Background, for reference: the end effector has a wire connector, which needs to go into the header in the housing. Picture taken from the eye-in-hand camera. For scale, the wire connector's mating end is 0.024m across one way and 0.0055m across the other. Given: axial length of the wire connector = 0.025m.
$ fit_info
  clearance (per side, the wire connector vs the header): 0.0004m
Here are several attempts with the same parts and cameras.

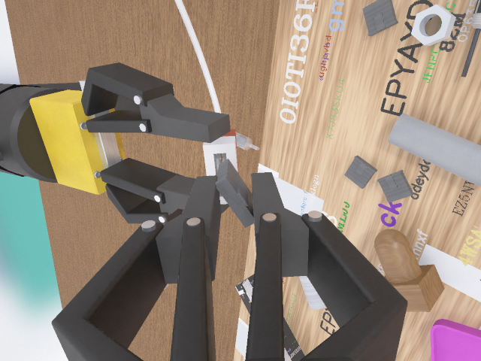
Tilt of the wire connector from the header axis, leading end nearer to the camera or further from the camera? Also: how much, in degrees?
2° further
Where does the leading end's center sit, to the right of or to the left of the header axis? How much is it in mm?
7.5 mm right
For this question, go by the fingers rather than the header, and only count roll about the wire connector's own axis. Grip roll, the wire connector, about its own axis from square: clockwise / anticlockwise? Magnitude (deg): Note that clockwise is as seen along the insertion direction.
28° anticlockwise
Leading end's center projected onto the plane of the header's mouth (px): (236, 176)

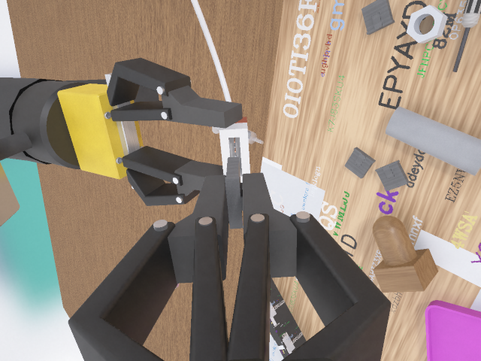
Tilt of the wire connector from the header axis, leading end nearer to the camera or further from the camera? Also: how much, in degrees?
0°
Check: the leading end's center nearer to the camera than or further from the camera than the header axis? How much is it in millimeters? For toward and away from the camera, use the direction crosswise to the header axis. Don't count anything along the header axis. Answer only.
0.0 mm
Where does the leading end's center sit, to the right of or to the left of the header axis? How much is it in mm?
0.0 mm
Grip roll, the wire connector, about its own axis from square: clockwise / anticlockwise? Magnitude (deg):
0°
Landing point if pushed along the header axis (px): (235, 157)

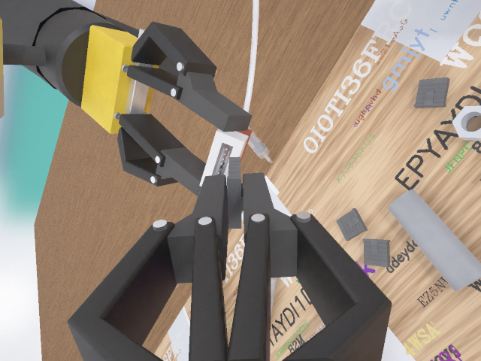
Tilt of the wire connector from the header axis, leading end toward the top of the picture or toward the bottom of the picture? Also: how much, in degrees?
3° up
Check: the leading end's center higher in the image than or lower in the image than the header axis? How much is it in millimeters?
2.2 mm lower
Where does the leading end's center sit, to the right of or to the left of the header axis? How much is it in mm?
10.7 mm right
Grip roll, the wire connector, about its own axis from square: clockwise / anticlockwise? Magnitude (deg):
3° clockwise
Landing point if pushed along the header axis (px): (240, 169)

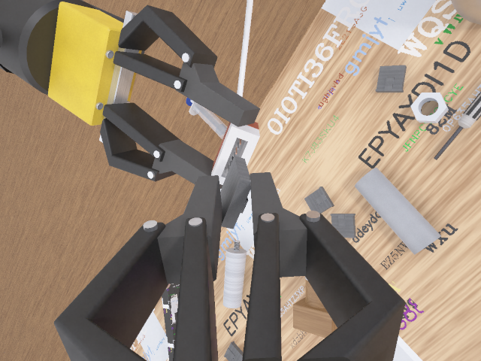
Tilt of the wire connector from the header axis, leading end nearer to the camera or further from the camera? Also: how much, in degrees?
1° nearer
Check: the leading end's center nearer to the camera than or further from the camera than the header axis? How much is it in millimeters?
3.0 mm further
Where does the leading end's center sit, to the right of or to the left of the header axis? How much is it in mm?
1.0 mm left
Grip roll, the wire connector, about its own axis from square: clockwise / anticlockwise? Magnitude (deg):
24° clockwise
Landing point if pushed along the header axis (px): (232, 164)

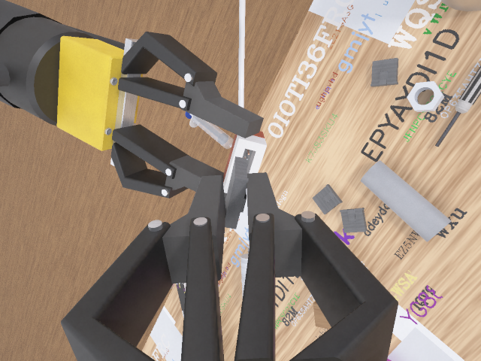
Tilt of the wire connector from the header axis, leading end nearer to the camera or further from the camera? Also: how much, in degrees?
0°
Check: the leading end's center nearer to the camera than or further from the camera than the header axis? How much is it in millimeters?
4.3 mm nearer
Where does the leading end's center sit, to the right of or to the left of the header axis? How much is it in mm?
4.9 mm left
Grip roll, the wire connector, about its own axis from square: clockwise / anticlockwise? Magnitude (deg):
16° clockwise
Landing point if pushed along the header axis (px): (235, 163)

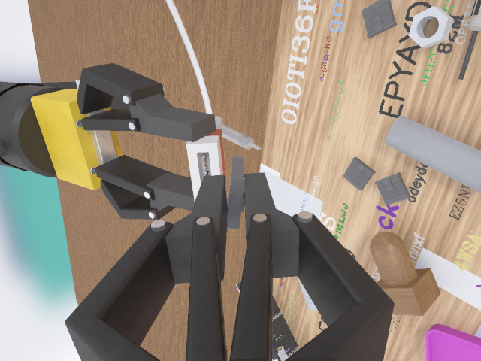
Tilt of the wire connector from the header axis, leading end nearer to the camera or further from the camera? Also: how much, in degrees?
1° further
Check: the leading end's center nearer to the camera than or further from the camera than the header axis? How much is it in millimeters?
5.3 mm nearer
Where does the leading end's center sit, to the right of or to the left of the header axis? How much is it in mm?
15.9 mm right
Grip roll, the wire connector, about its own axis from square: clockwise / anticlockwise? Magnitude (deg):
9° clockwise
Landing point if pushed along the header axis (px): (236, 171)

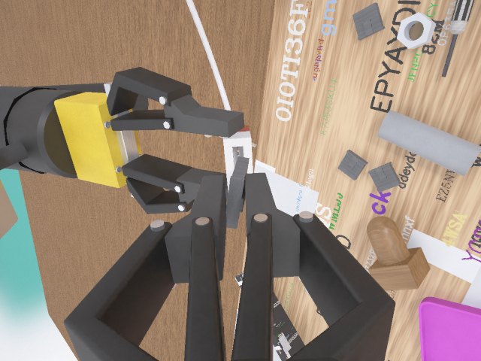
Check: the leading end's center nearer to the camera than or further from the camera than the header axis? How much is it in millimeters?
5.8 mm nearer
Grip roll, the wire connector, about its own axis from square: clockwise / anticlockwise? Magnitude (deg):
11° clockwise
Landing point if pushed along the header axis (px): (238, 157)
